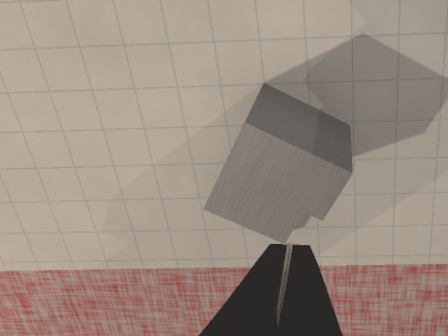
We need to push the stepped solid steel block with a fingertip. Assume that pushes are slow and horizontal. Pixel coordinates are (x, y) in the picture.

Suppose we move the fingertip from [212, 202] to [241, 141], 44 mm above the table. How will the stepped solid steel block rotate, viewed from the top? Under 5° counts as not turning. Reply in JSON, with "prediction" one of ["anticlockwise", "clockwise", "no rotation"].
{"prediction": "clockwise"}

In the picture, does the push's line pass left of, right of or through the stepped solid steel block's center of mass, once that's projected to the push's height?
Left of it

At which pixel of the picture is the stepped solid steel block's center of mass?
[282, 160]
